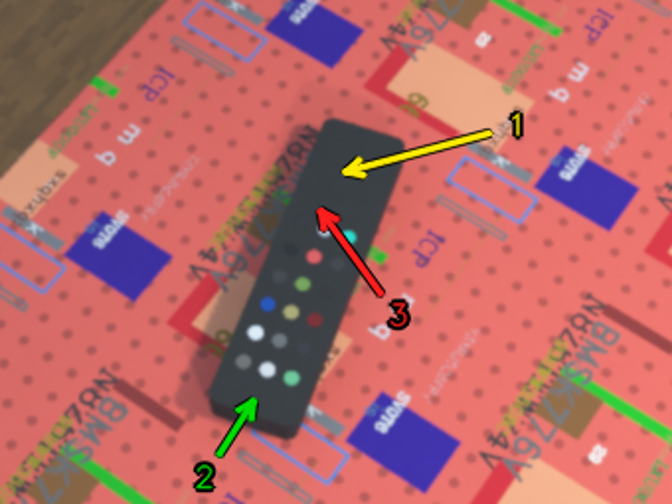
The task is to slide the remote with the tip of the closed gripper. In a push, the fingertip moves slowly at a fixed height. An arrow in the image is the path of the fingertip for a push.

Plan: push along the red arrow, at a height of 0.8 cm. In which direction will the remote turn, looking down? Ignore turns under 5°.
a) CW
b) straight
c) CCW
c
